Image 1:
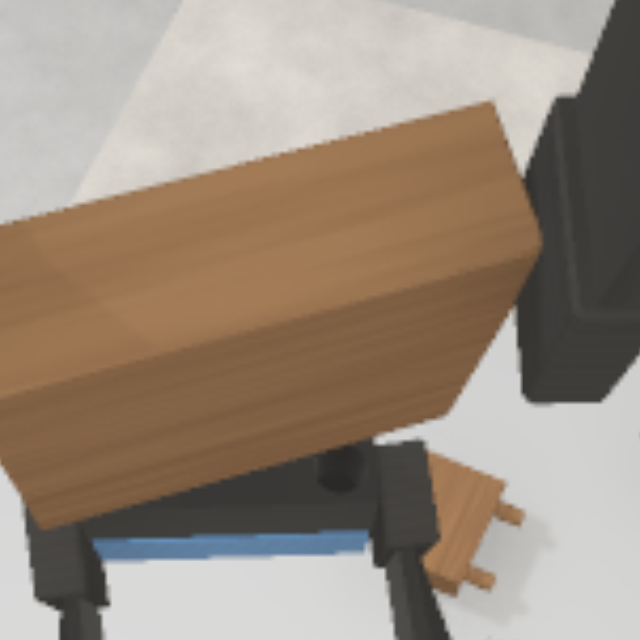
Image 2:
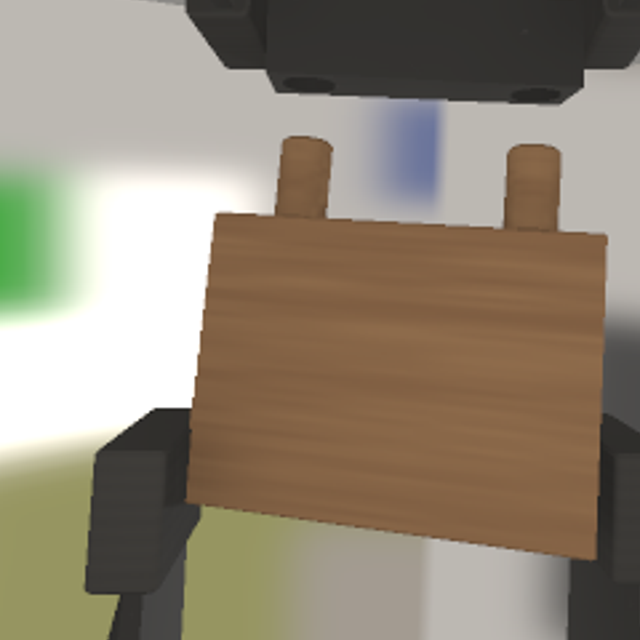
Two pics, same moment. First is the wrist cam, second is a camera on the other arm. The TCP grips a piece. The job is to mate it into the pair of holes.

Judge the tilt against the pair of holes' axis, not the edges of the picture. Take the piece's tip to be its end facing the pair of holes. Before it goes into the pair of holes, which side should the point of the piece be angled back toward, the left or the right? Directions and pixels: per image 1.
It should be angled back toward the right.

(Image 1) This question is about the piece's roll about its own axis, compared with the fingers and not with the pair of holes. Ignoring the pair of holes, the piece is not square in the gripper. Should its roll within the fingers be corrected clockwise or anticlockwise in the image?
Clockwise

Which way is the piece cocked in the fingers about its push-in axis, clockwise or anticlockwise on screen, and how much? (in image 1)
anticlockwise, 16°

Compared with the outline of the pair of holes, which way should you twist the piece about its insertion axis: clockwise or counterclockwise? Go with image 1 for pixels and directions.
Twist it clockwise.

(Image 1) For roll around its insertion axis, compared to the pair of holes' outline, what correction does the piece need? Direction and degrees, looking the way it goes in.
Clockwise 16°

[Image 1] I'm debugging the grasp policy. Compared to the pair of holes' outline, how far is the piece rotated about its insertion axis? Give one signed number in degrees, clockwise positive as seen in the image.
-16°

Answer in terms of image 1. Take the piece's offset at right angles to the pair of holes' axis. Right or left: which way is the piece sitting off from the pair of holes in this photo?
right

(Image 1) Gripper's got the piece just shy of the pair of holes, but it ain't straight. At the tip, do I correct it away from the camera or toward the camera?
Toward

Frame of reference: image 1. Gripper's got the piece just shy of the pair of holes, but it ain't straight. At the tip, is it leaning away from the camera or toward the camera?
Away
